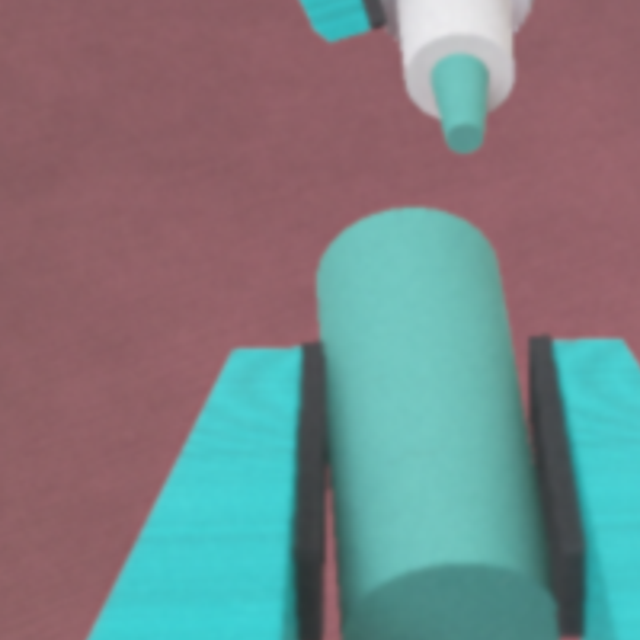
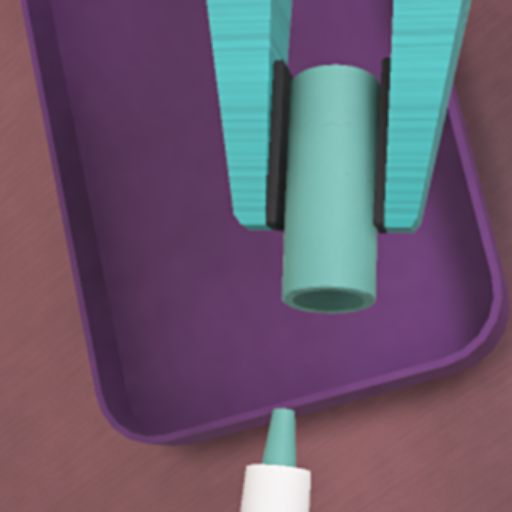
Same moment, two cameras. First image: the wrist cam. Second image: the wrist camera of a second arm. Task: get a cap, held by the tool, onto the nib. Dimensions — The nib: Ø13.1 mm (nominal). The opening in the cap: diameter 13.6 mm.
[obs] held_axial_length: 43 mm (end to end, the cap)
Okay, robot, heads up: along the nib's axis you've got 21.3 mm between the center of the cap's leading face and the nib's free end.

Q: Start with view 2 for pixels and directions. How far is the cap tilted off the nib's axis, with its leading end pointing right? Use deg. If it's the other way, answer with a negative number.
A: 3
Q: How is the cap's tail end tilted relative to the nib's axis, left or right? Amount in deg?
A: left, 3°
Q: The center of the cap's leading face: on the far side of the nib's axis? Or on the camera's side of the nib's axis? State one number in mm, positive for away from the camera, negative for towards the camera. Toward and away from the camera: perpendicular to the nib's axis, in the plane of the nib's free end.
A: -1
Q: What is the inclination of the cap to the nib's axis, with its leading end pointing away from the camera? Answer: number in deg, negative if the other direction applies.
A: 0
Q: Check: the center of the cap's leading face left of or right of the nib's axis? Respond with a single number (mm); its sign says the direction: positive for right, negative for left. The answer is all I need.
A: 7
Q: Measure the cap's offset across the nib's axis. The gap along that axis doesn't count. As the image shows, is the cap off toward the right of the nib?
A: Yes
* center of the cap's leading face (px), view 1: [407, 276]
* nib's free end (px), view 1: [464, 138]
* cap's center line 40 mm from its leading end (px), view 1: [448, 607]
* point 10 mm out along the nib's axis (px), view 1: [469, 198]
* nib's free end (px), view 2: [283, 410]
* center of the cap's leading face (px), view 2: [328, 301]
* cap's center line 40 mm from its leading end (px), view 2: [334, 102]
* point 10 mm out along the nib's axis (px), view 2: [288, 358]
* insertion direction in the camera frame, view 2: [-0.09, 0.98, -0.16]
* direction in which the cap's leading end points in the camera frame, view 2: [-0.04, 0.99, -0.17]
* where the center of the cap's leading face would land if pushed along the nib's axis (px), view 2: [319, 412]
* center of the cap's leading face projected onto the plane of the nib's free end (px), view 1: [402, 141]
